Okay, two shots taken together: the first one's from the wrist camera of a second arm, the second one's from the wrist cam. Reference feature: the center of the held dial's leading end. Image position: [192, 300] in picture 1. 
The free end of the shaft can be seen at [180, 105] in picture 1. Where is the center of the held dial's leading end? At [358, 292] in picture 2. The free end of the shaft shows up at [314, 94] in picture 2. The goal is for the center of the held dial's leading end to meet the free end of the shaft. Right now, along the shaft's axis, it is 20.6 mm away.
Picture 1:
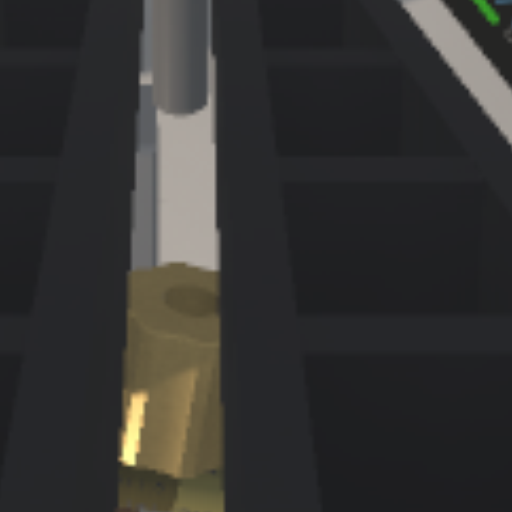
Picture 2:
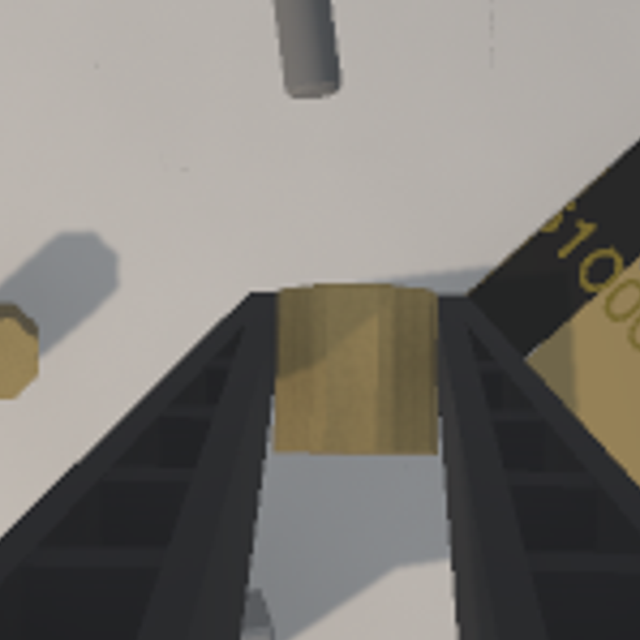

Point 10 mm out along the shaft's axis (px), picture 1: [180, 192]
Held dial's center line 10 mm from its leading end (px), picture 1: [178, 383]
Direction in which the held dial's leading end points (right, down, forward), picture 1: [0.15, -0.96, -0.25]
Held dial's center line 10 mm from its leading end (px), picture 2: [356, 395]
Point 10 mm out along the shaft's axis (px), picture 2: [327, 192]
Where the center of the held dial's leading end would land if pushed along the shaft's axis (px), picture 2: [330, 85]
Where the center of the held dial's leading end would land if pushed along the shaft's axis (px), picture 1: [192, 122]
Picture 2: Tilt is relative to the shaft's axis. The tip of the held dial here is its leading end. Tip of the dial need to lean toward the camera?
Yes
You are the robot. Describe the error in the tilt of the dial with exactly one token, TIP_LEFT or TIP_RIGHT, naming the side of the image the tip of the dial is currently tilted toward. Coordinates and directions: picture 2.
TIP_RIGHT
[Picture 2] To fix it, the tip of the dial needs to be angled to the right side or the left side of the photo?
It needs to be angled to the left side.
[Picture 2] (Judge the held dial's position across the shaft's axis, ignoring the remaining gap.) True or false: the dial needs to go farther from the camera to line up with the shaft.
True
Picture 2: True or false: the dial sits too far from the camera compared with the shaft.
False
